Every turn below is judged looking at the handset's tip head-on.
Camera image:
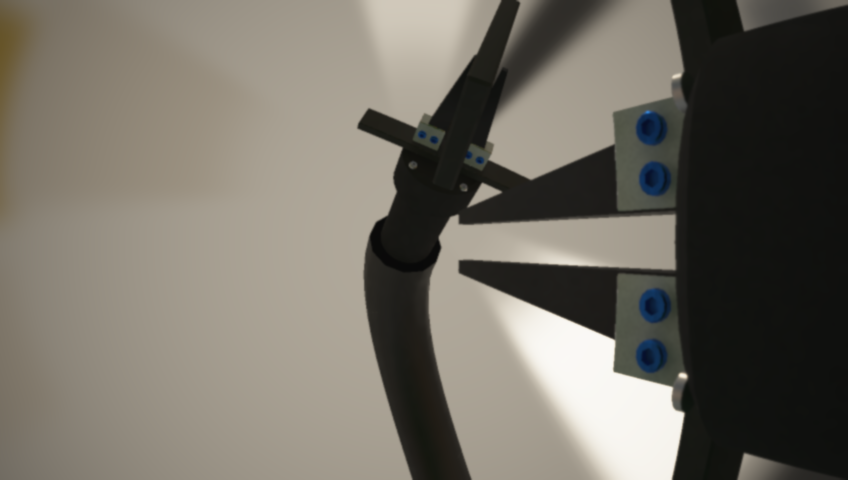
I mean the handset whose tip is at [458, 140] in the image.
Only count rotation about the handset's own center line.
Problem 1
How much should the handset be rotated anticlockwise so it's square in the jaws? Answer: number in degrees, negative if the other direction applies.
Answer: -5.1
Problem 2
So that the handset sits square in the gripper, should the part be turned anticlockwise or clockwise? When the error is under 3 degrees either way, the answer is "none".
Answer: clockwise
